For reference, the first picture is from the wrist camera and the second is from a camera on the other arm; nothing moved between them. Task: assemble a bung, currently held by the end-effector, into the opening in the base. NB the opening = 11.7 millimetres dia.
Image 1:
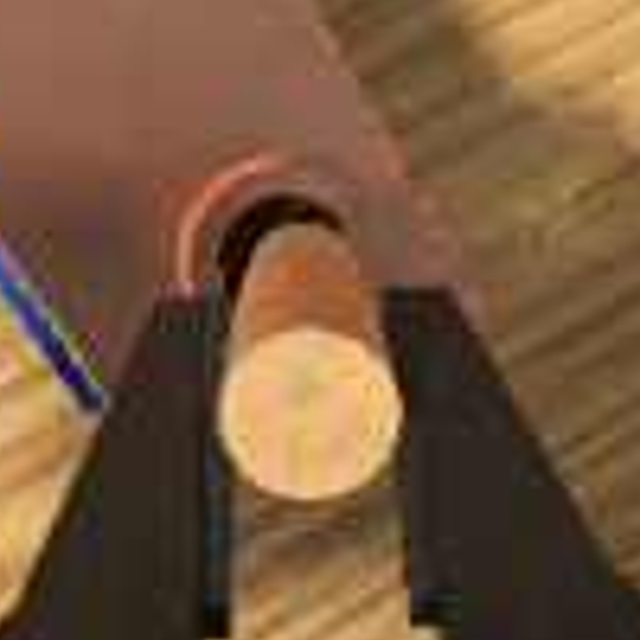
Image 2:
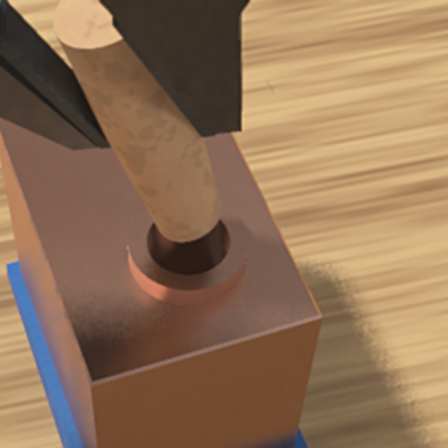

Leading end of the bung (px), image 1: (303, 274)
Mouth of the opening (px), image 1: (284, 259)
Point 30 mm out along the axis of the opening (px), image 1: (404, 352)
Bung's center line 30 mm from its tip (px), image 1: (309, 392)
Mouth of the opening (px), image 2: (188, 240)
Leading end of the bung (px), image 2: (188, 214)
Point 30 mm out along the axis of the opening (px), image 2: (193, 74)
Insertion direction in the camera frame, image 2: [0.03, 0.43, 0.90]
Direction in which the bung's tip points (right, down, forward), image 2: [0.31, 0.44, 0.84]
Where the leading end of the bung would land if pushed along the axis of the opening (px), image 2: (188, 240)
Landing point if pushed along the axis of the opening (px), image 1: (283, 259)
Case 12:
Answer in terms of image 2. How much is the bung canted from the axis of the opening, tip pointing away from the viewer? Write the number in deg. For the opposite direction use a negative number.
-1
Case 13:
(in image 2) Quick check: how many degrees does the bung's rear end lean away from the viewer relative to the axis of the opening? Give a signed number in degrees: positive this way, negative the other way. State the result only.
1
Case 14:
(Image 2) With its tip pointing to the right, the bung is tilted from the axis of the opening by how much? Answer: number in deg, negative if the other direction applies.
17
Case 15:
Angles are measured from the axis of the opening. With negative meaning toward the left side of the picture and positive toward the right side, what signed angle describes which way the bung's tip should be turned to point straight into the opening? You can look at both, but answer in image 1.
-17°
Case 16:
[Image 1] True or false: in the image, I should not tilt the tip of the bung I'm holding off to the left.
False
